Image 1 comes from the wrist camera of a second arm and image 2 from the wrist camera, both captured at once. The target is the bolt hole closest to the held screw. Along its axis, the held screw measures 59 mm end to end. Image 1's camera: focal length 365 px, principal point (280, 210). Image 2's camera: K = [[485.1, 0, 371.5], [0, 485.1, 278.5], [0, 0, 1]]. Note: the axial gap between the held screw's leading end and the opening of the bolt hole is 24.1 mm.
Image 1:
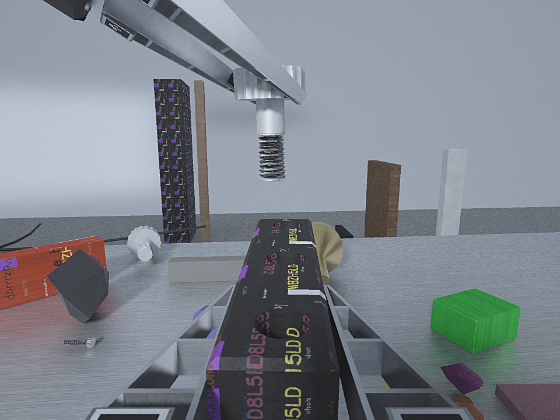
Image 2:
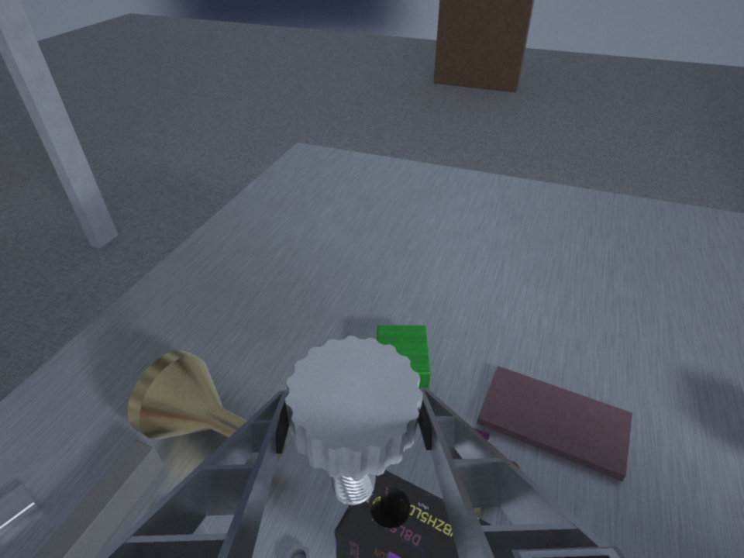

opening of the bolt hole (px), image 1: (287, 224)
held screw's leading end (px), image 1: (272, 179)
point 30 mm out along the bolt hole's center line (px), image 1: (287, 171)
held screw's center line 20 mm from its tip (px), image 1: (271, 143)
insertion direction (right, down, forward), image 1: [0.00, 0.97, 0.23]
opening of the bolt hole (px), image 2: (390, 506)
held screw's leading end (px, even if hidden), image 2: (352, 483)
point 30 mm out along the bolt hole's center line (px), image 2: (393, 469)
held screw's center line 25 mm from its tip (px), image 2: (353, 449)
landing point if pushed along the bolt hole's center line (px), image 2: (353, 513)
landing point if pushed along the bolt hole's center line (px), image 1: (272, 219)

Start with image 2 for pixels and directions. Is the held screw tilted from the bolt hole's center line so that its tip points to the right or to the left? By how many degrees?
1.0° left

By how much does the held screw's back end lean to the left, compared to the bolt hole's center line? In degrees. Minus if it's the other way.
-1.0

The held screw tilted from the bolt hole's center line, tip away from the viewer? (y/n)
yes

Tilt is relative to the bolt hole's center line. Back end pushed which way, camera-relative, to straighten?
Away from the camera.

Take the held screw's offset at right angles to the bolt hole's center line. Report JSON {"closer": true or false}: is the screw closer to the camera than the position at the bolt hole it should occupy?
{"closer": true}

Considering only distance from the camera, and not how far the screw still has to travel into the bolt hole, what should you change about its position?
Move it farther from the camera
